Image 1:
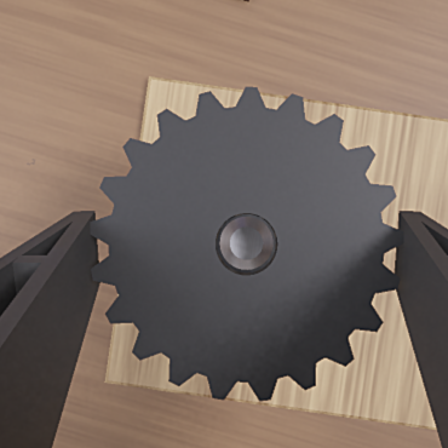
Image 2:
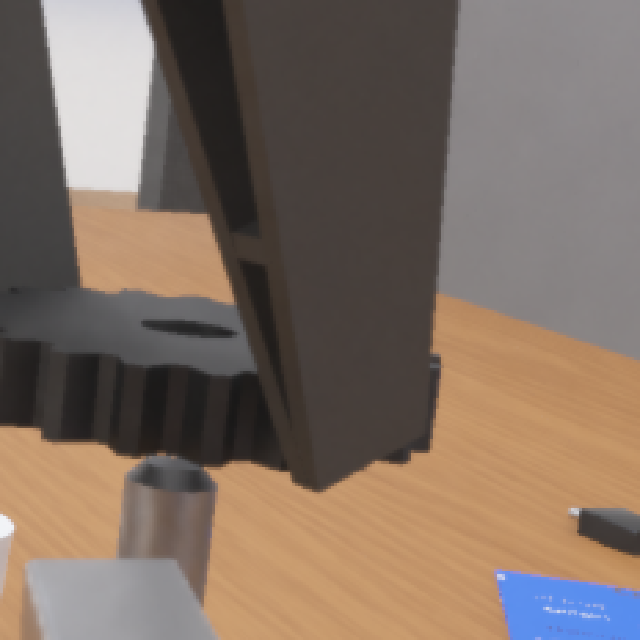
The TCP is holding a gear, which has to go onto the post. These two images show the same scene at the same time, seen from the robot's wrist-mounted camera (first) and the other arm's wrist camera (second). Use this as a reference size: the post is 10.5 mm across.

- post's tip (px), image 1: (246, 243)
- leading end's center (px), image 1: (246, 243)
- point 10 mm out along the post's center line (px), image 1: (246, 244)
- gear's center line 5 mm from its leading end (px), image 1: (246, 243)
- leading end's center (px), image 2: (179, 410)
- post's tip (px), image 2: (173, 463)
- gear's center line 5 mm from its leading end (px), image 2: (184, 366)
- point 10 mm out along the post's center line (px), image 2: (183, 376)
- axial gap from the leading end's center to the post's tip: 6.1 mm
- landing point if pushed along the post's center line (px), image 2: (173, 463)
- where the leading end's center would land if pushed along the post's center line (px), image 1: (246, 243)
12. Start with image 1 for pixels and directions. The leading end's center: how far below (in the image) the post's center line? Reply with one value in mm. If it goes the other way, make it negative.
0.0
